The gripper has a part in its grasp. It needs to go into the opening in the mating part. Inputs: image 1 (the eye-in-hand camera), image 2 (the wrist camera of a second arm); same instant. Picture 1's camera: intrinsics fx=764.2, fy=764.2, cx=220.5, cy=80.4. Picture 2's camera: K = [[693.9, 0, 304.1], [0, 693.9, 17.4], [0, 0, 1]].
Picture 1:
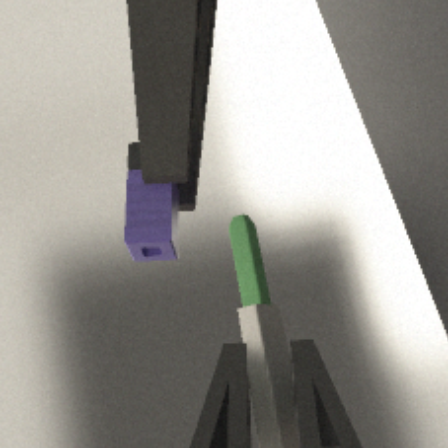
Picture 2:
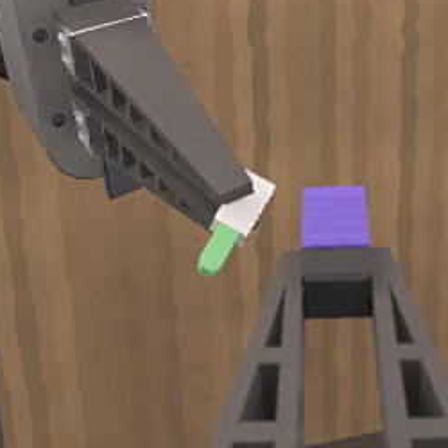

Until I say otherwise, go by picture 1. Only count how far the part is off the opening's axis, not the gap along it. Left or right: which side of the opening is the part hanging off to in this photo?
right
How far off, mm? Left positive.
-17.2 mm
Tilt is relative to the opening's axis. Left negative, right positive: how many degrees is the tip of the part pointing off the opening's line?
-9°
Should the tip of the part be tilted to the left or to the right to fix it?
The tip should be tilted to the right.
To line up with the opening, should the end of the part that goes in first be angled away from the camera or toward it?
away
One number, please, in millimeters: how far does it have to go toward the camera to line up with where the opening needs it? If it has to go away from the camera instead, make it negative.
-30.3 mm
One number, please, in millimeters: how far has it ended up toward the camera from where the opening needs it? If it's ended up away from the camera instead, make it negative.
+30.3 mm
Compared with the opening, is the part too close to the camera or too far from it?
Too close
